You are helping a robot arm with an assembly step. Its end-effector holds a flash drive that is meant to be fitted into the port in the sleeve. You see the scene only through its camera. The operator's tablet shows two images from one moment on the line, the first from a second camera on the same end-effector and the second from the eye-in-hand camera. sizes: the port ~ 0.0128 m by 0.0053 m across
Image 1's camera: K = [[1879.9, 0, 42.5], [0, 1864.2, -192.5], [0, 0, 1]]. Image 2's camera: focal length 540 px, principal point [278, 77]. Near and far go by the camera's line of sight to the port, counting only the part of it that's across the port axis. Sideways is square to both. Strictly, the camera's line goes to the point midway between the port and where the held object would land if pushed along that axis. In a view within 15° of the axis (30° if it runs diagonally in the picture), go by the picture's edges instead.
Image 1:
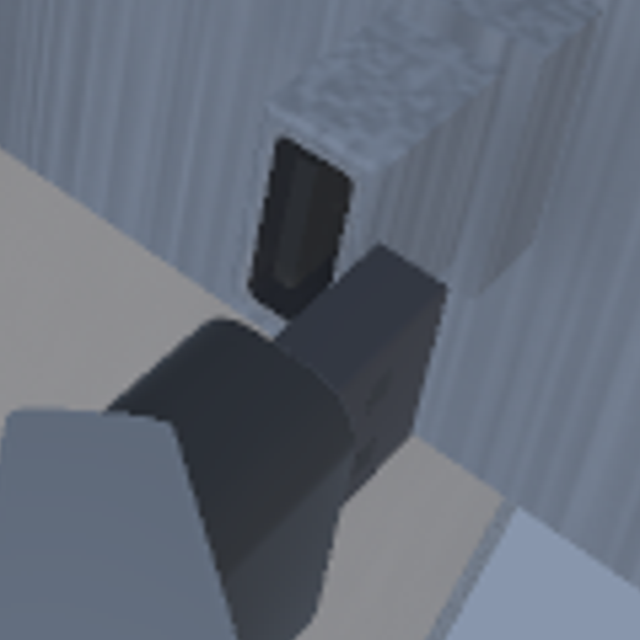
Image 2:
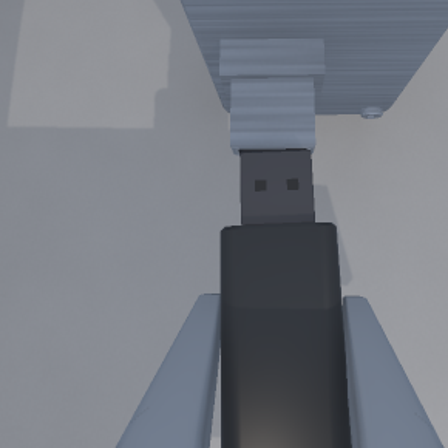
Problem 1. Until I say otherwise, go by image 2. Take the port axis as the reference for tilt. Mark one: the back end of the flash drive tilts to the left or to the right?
right

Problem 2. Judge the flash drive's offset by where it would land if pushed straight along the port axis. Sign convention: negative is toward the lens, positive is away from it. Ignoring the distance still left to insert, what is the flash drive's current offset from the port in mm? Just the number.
-7.9

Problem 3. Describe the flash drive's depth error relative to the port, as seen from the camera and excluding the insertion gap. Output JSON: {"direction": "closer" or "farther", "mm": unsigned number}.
{"direction": "closer", "mm": 7.9}

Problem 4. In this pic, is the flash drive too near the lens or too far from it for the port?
Too near
